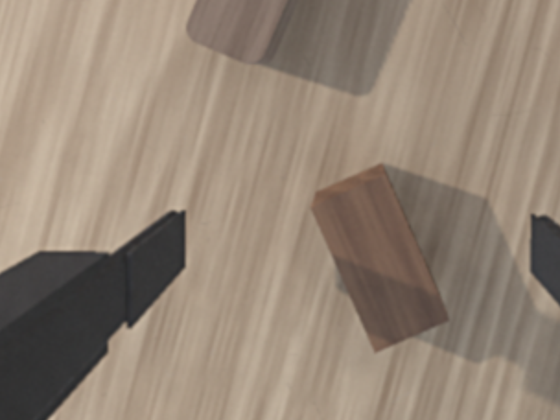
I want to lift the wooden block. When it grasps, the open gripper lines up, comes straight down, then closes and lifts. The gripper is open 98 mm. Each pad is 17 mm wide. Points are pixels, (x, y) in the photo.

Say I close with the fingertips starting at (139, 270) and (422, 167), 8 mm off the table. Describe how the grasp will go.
It slips out as the fingers close.
